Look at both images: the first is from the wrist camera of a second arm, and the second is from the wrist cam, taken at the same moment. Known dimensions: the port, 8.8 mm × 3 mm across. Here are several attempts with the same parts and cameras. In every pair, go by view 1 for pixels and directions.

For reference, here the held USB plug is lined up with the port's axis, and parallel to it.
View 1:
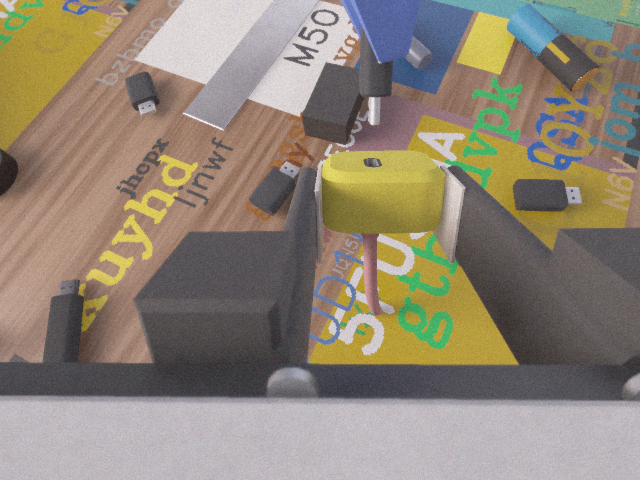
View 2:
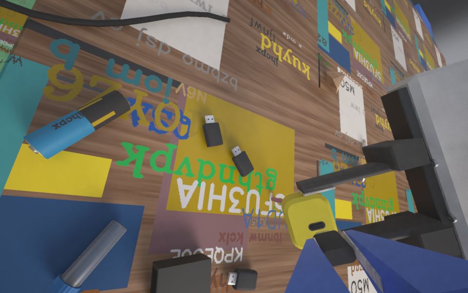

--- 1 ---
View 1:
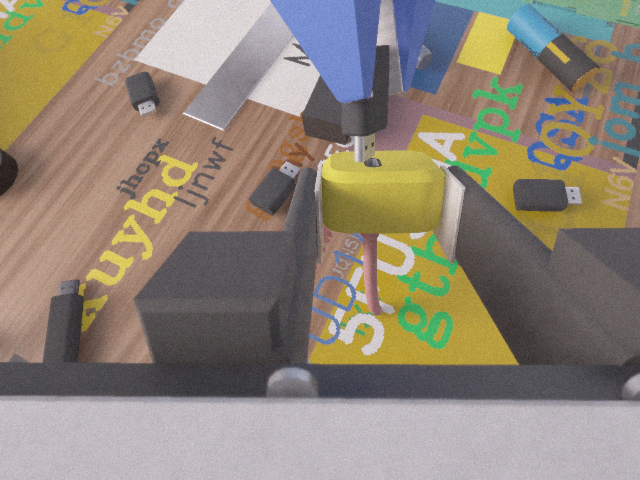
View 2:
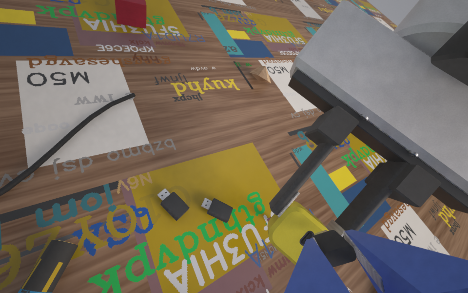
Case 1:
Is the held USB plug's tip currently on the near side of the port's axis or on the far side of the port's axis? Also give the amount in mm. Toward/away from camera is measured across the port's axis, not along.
near side, 8.2 mm
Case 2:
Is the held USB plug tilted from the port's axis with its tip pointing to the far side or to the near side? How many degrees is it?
far side, 2°
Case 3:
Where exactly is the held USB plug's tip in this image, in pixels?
(364, 158)
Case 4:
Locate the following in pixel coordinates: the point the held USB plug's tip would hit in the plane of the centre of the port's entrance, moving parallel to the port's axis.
(364, 170)

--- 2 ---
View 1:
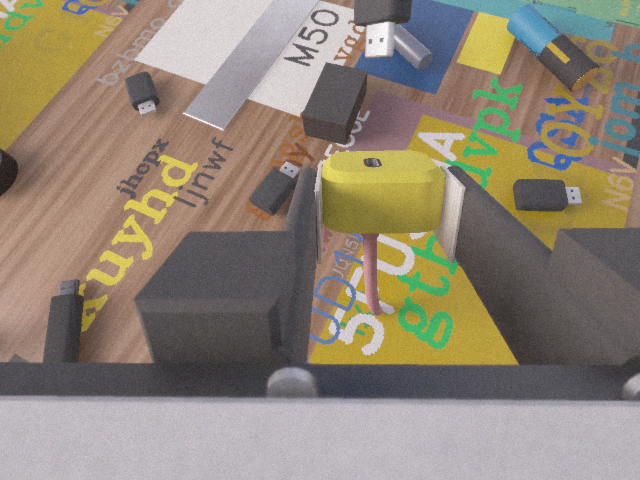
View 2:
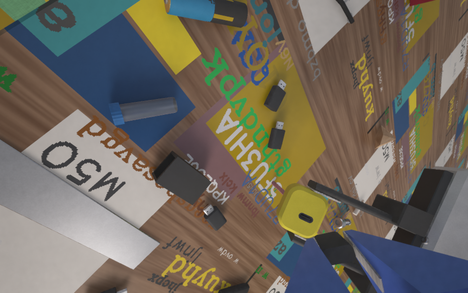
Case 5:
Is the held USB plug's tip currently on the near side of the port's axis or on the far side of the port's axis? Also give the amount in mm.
near side, 3.8 mm
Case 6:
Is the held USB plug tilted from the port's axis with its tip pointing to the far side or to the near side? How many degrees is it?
near side, 4°
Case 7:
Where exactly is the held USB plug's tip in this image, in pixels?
(378, 56)
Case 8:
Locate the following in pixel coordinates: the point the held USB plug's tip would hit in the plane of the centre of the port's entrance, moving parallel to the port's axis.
(374, 165)

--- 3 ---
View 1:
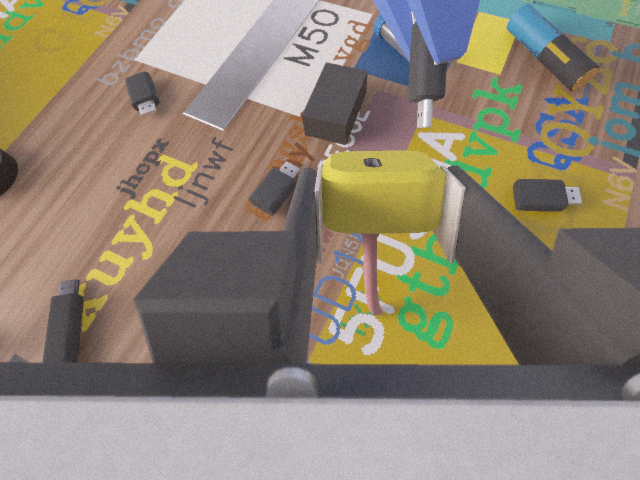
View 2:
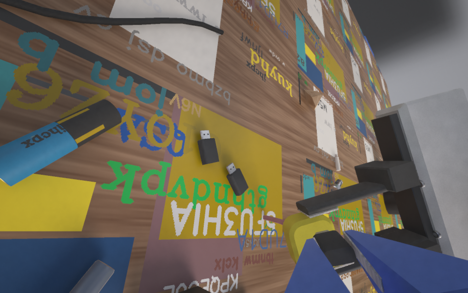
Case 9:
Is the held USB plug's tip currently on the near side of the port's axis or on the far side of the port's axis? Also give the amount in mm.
far side, 3.0 mm
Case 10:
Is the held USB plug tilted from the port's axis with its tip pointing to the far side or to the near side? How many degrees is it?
near side, 10°
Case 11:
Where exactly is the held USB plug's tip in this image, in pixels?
(424, 127)
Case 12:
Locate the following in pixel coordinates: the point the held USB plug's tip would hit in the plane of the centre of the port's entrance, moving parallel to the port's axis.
(421, 161)
